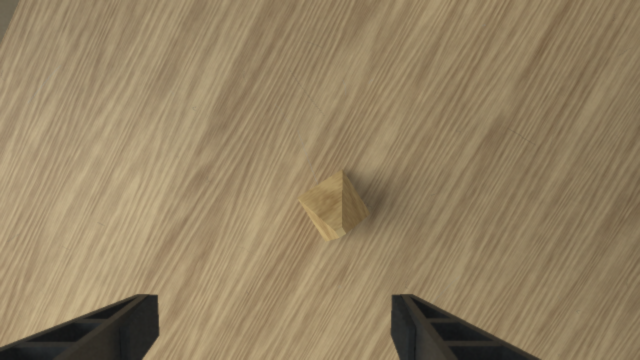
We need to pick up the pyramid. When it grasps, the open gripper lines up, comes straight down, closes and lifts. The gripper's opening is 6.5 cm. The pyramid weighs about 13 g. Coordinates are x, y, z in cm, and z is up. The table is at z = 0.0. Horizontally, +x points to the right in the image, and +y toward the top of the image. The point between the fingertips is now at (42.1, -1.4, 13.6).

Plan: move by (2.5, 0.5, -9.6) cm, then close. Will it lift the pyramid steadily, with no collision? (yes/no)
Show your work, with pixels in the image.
Open fingertips: (275, 219) and (407, 220)
Their height above the table: 4.0 cm
Way in: clear.
The fingers overlap it by 2.3 cm from their tips.
Width at the pads: 1.8 cm
Once gripped, the pads press on it about 15° from head-on.
Weight: about 13 g
Center of mass: (335, 211), 0.0 cm horizontally from the middle of where it's gripped
The pads can hold that.
Answer: yes

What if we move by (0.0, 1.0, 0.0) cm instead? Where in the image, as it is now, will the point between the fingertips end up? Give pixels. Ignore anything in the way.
(275, 279)

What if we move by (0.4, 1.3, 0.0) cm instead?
(287, 270)

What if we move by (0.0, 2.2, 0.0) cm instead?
(274, 239)

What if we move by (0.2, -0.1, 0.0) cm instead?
(283, 319)

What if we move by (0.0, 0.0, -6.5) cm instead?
(287, 248)

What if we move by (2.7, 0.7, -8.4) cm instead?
(348, 223)

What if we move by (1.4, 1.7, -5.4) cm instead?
(320, 215)
